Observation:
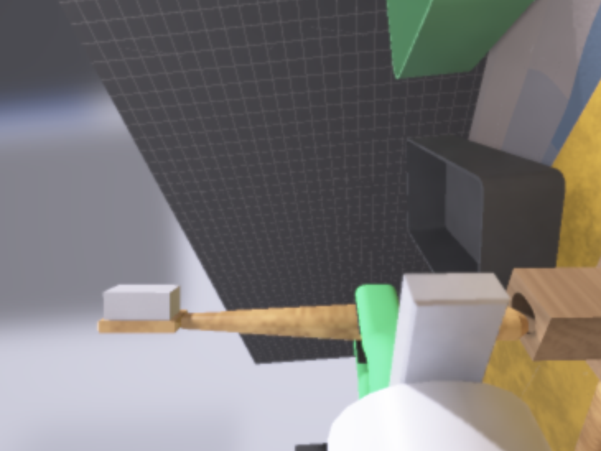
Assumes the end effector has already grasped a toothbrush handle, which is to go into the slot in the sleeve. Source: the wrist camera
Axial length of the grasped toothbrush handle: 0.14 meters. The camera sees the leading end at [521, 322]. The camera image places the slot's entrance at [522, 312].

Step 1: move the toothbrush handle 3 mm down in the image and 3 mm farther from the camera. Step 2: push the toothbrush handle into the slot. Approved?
No. That move goes the wrong way. Turn the toothbrush handle 26.6° clockwise, as seen from its tail end. Shift the toothbrush handle 3 mm up in the image and 3 mm farther from the camera. Then push it straight in.
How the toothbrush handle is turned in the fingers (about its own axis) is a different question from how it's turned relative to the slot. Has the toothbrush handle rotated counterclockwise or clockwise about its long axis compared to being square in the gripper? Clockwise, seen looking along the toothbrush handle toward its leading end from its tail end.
Counterclockwise
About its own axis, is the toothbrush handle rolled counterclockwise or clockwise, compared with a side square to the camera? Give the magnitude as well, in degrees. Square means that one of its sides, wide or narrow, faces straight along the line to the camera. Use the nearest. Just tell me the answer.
20.6° clockwise
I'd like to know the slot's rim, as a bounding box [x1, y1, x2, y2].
[511, 292, 535, 334]
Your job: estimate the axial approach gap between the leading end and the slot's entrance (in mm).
3
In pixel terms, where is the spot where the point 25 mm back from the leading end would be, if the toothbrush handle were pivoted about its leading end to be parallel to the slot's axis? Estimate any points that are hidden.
[447, 323]
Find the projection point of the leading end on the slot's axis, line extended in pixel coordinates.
[515, 312]
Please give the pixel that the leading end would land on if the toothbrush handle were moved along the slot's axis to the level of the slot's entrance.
[528, 322]
